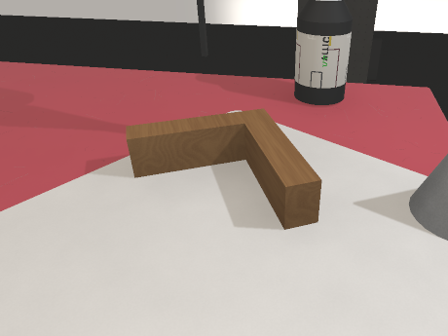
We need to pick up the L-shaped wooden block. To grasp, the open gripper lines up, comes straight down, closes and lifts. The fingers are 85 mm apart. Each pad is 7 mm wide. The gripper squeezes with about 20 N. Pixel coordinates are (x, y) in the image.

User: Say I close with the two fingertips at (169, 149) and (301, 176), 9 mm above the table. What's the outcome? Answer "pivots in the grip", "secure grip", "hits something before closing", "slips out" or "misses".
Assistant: hits something before closing
